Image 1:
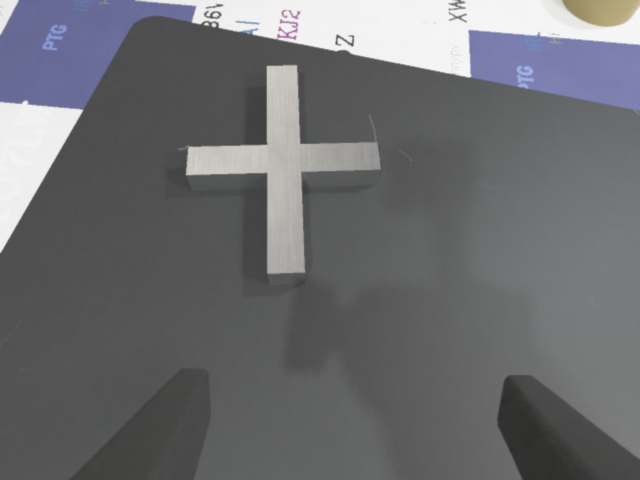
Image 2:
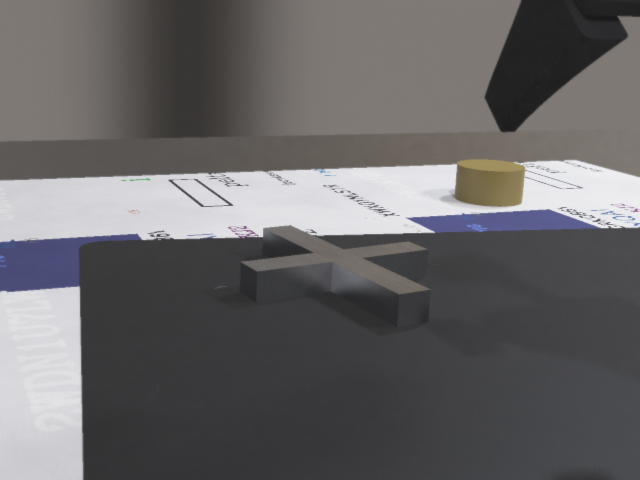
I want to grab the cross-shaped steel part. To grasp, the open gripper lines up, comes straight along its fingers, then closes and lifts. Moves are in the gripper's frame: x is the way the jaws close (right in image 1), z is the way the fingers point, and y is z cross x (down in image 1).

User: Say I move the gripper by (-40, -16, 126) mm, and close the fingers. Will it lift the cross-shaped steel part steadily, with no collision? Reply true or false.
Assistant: true
